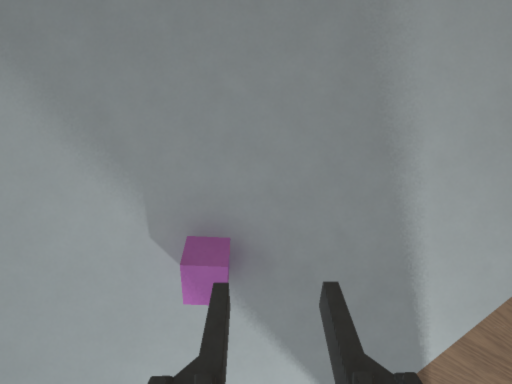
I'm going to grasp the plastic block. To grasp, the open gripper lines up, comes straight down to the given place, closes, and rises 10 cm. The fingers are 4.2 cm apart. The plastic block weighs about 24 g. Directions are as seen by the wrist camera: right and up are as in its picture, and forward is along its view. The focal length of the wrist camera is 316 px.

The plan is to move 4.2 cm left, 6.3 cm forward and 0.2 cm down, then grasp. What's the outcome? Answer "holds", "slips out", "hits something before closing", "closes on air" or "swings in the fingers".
holds

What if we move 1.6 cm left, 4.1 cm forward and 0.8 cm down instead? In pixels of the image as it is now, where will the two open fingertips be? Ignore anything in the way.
(208, 285) and (279, 285)

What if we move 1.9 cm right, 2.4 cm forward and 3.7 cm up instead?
(268, 212) and (347, 211)

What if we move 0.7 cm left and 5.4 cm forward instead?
(226, 267) and (292, 266)
